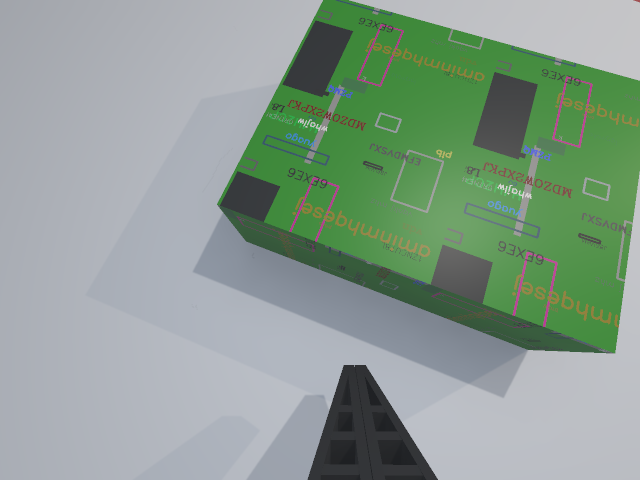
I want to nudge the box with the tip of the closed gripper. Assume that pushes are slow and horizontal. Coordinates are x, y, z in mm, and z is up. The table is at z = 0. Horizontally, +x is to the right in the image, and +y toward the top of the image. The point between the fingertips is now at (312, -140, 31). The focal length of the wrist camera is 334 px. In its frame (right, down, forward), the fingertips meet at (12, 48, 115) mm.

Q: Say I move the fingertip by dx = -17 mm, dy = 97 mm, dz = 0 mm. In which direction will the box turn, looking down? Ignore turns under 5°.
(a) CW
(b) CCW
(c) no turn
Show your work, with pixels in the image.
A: The push goes from (354, 377) to (308, 134).
In the image, it goes mostly up.
The center of mass is at (426, 171). Projected to the push's height, it's at (432, 161).
The push's line passes left of the center of mass.
Pushing up, left of the center of mass, turns it clockwise.
Answer: a
